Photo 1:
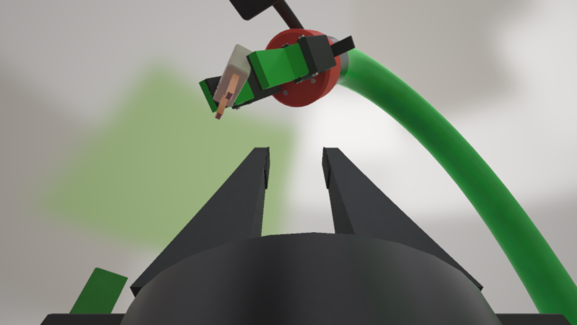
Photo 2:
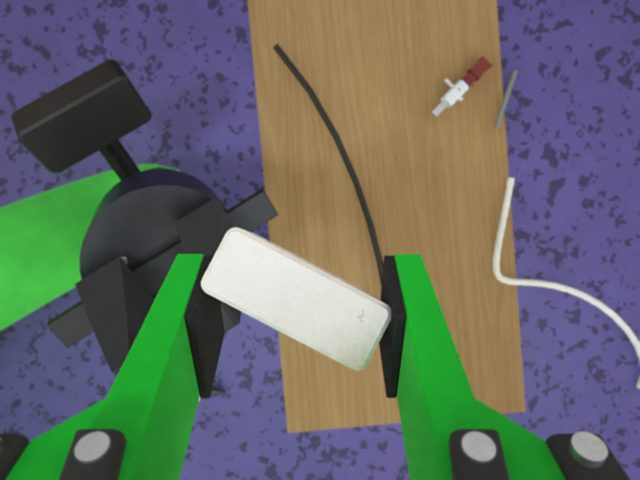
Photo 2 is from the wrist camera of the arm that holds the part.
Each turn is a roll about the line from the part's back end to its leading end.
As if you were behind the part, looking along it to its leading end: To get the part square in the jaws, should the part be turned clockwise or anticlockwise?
Anticlockwise
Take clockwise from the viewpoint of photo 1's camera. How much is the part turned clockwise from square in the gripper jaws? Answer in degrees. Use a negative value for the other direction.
-27
